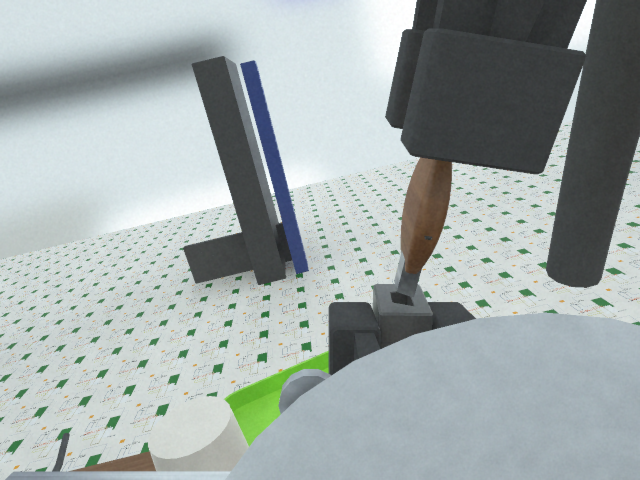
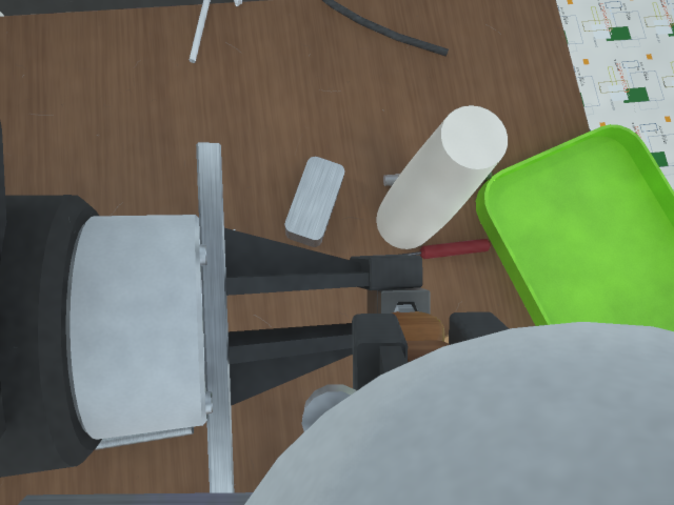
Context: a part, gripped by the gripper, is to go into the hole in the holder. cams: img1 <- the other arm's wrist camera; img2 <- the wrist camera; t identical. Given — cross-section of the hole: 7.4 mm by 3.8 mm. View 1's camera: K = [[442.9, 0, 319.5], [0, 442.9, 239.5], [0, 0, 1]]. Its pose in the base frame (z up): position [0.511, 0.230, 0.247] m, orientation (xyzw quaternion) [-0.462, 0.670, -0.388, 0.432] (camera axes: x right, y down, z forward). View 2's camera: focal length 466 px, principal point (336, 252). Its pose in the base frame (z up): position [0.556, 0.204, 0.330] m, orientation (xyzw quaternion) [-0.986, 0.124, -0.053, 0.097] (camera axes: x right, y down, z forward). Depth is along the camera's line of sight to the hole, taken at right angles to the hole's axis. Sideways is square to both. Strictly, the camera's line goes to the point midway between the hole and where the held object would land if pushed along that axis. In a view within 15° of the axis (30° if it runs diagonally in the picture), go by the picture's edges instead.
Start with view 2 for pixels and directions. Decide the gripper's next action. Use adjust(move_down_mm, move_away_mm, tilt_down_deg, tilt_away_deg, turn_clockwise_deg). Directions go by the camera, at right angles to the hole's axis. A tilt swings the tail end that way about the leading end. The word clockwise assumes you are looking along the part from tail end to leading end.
adjust(-0.6, 1.1, -11, 1, 1)
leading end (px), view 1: (403, 288)
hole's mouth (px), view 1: (401, 297)
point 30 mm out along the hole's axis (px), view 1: (410, 144)
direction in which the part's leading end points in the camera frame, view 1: [-0.14, 0.89, 0.43]
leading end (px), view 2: (403, 310)
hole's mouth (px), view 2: (406, 308)
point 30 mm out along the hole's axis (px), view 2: (441, 327)
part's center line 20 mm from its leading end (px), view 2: (415, 335)
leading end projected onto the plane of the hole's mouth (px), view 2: (401, 308)
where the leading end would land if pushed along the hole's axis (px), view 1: (402, 300)

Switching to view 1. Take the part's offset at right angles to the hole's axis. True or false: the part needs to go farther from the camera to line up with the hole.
True

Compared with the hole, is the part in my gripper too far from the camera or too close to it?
It's too close to the camera.
